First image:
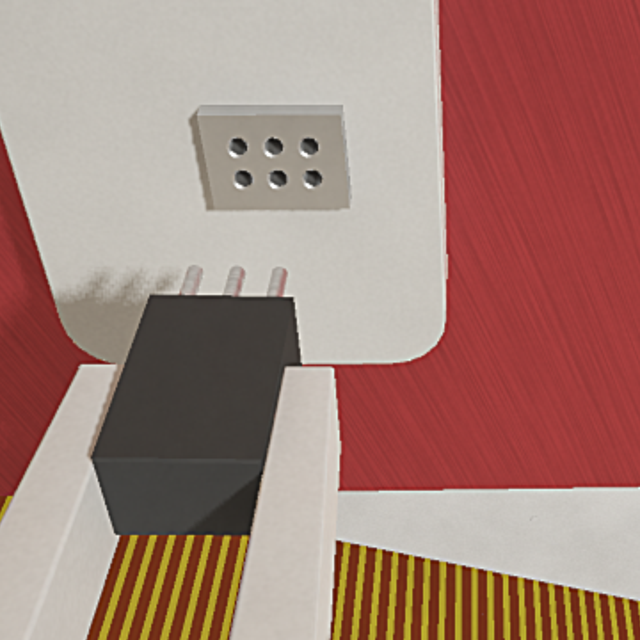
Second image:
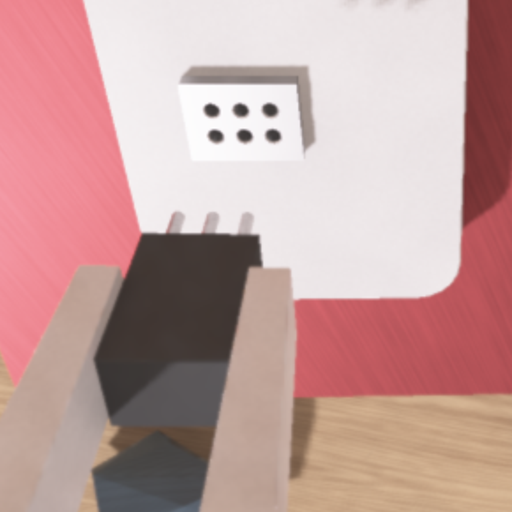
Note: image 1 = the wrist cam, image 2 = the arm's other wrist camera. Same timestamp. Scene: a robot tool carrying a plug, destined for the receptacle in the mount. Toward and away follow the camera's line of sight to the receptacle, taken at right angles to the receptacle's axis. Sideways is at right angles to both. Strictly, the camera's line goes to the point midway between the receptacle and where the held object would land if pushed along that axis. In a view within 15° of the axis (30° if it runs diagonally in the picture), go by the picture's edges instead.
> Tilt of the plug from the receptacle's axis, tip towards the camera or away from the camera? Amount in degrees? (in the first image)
2.0° towards

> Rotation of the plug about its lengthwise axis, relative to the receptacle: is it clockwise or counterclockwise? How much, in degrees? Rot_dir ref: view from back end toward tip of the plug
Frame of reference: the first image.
1.7° clockwise

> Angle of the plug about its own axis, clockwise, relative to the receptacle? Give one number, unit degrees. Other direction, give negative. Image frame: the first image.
1.7
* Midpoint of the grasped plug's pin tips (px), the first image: (240, 289)
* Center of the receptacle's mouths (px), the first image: (275, 163)
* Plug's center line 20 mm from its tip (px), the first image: (212, 397)
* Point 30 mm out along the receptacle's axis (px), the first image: (244, 278)
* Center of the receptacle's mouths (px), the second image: (242, 123)
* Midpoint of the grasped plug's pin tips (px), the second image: (215, 231)
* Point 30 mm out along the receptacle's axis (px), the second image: (216, 222)
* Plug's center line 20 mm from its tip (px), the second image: (192, 314)
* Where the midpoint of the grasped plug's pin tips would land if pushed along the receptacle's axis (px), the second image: (243, 123)
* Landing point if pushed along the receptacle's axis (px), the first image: (275, 163)
